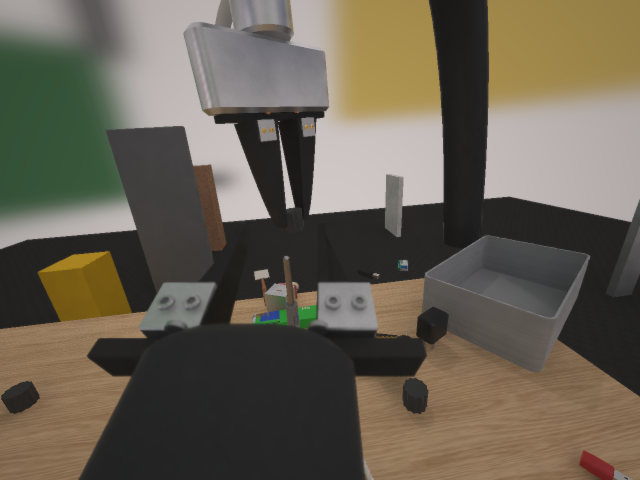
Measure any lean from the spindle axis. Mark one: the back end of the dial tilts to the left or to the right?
left
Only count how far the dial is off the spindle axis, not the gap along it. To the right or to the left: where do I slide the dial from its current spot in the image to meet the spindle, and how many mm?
To the left, 11.8 mm
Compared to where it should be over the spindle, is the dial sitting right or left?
right
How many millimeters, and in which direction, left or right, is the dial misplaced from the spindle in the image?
11.8 mm, right
